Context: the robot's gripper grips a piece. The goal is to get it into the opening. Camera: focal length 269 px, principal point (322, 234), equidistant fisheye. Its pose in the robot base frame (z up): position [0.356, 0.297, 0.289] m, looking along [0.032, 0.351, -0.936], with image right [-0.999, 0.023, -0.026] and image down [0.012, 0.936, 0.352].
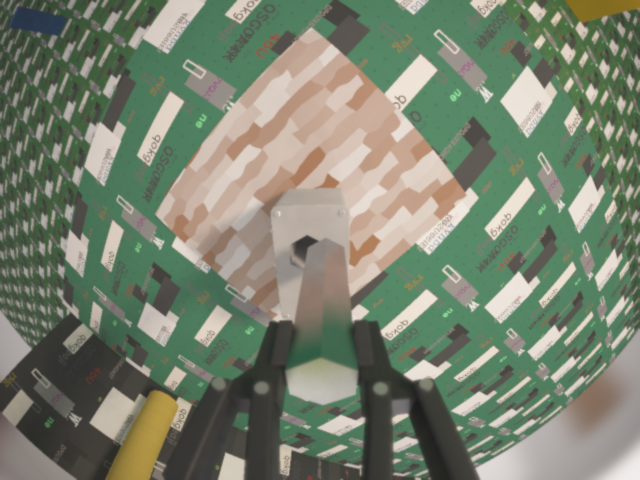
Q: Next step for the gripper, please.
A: Shift the piece 13.1 mm left and 7.6 mm farther from the camera. Then guide it straight in.
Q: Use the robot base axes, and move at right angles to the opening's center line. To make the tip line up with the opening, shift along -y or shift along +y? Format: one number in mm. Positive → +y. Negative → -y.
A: +5.8
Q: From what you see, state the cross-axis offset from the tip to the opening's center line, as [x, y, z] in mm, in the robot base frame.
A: [14.0, 5.8, 0.0]
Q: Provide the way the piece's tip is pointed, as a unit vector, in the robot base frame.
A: [0.00, 0.00, -1.00]
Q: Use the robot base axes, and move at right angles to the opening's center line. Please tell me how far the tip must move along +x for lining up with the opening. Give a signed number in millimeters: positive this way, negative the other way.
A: +14.0
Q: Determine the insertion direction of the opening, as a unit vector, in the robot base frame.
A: [0.00, 0.00, -1.00]
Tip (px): (326, 256)
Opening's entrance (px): (308, 254)
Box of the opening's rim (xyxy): [289, 235, 326, 272]
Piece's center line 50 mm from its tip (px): (325, 297)
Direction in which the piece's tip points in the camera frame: [0.03, -0.35, 0.94]
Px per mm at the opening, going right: 1.3
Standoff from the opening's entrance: 16.0 mm
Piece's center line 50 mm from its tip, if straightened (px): (325, 297)
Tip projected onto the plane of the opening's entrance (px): (326, 247)
